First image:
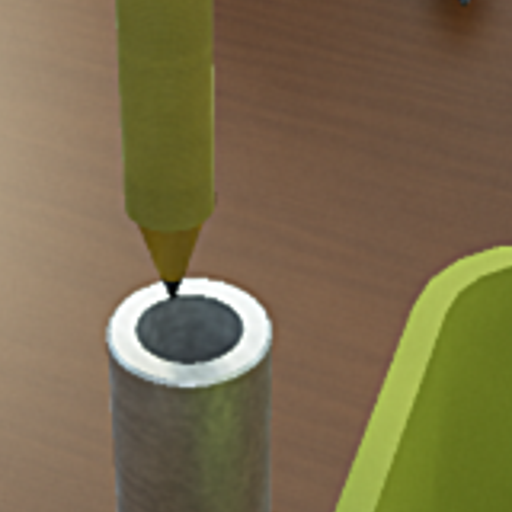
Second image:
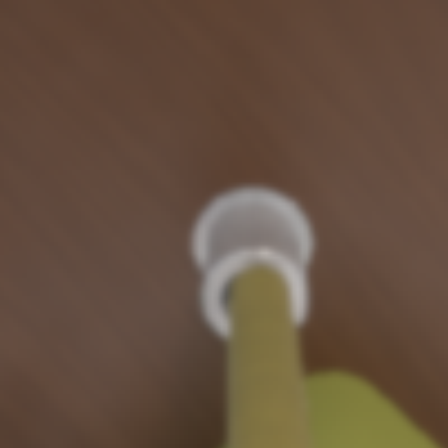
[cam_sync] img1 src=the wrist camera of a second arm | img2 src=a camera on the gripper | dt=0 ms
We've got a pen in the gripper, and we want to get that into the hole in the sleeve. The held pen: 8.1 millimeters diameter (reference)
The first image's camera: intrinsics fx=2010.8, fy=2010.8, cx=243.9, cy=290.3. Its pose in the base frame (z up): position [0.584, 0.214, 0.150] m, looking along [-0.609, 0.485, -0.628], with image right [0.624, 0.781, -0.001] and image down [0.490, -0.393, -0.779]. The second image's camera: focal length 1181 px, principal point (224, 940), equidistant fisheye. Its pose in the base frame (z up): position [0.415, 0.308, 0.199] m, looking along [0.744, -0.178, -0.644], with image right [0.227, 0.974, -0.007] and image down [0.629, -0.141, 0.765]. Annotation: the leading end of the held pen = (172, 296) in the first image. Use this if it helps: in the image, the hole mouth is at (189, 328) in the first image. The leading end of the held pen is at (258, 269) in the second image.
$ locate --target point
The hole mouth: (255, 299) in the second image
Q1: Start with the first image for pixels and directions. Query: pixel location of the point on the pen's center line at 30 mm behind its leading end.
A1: (164, 17)

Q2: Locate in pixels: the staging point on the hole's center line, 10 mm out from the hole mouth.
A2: (187, 241)

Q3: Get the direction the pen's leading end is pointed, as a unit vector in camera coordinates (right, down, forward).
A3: [0.00, 0.78, 0.63]

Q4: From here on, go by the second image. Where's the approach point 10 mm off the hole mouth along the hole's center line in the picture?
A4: (256, 322)

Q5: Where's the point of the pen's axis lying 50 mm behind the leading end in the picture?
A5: (267, 407)

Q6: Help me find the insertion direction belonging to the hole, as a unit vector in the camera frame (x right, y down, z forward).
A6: [0.01, -0.76, 0.64]

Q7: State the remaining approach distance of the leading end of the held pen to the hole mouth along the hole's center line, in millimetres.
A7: 0 mm

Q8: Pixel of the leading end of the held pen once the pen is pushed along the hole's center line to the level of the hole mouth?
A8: (258, 269)

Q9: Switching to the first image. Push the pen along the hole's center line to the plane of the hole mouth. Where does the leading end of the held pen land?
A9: (172, 297)

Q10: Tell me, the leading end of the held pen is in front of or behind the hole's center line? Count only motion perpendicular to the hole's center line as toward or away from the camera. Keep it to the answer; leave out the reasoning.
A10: behind

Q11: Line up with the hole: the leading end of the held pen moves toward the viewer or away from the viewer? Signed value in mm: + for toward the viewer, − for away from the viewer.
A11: 5

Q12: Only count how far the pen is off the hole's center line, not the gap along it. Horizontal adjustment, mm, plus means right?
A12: 1 mm

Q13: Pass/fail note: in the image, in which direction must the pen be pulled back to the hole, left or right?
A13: Right
